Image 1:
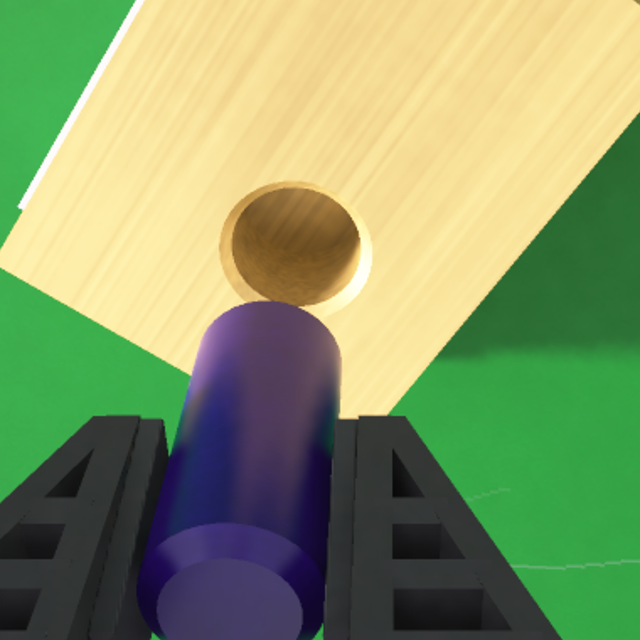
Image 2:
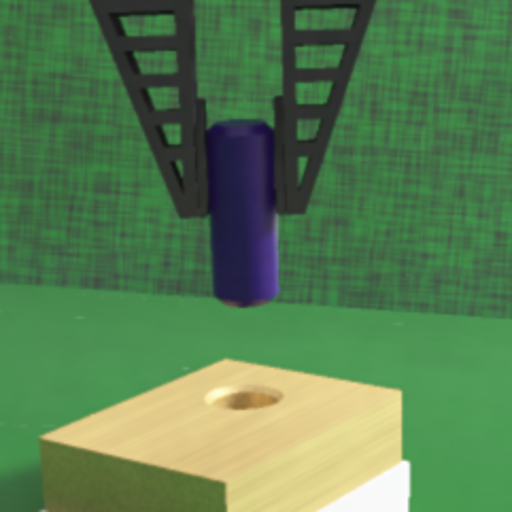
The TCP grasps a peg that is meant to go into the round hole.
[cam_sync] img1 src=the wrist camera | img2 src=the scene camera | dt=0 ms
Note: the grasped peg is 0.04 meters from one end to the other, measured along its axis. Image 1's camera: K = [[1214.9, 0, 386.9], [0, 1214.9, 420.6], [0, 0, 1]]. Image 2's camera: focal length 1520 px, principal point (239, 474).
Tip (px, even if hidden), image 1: (271, 356)
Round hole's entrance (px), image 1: (295, 253)
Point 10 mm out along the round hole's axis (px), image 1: (290, 291)
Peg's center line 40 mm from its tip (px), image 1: (230, 613)
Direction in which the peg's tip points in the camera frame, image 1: [0.00, -0.54, 0.84]
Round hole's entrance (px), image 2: (244, 397)
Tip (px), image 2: (246, 301)
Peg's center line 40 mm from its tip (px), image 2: (239, 123)
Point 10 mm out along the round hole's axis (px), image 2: (242, 355)
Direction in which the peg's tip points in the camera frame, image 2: [0.04, 0.93, 0.36]
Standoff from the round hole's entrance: 22.6 mm
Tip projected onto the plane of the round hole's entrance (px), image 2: (249, 395)
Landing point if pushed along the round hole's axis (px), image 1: (286, 262)
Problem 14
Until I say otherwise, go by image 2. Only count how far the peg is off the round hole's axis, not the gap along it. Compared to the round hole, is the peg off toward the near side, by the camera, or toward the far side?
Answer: Toward the far side, 1.2 mm.
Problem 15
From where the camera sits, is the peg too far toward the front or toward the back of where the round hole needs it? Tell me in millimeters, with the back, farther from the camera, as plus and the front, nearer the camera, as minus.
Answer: +1.2 mm
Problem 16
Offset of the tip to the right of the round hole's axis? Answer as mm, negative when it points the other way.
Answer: 1.3
